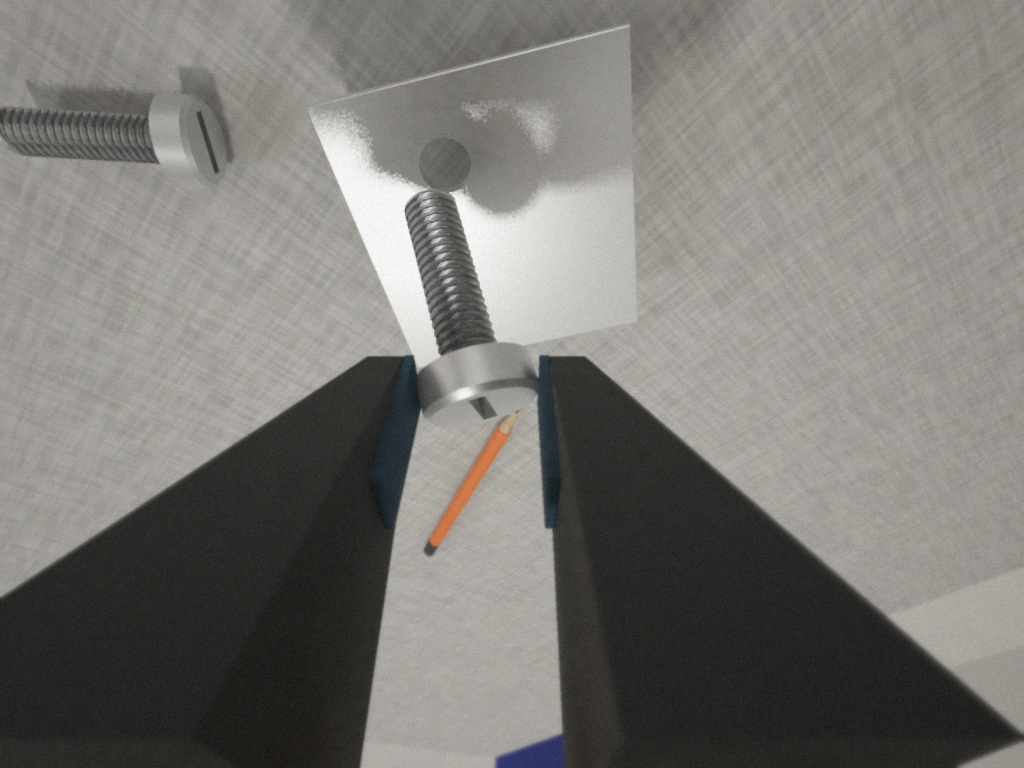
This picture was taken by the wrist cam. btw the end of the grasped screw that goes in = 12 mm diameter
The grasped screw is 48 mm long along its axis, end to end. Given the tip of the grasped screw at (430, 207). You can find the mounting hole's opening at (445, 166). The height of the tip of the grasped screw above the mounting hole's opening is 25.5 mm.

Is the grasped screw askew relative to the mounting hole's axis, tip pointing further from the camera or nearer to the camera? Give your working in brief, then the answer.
Tip at (430, 207)
30 mm back along its center line: (462, 326)
If it were straight, that would be at (421, 270)
The difference has a component of 61.8 px further from the camera
At about 4.68 px/mm, that's 61.8 / 4.68 = 13.2 mm
Its back end leans asin(13.2 / 30) = 26° that way, so its tip points nearer to the camera
Final answer: nearer
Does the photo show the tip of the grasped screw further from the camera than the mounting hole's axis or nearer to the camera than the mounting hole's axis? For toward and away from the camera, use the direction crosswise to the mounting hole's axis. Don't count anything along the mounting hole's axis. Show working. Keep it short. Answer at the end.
Tip at (430, 207), mounting hole at (445, 166)
Gap along the axis ≈ 25.5 mm
Pushed straight in, it lands at (434, 171)
Its miss has a component of 7.8 px further from the camera
Scale that way ≈ 4.01 px/mm
Offset = 7.8 / 4.01 = 1.9 mm
Final answer: further
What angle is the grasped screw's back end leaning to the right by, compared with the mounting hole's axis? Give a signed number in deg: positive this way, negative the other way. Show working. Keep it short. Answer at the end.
Tip at (430, 207)
30 mm back along its center line: (462, 326)
If it were straight, that would be at (421, 270)
The difference has a component of 48.9 px to the right
At about 5.44 px/mm, that's 48.9 / 5.44 = 9.0 mm
Its back end leans asin(9.0 / 30) = 17° that way, so its tip points to the left
Final answer: 17
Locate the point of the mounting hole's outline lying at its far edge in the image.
(442, 192)
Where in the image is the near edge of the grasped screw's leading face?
(436, 187)
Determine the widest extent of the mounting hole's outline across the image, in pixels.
56
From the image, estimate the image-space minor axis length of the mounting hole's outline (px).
51
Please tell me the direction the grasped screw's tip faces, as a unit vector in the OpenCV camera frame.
[-0.27, -0.91, 0.31]
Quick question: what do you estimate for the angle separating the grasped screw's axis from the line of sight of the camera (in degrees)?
50
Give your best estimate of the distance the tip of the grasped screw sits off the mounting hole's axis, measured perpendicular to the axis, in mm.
3.2
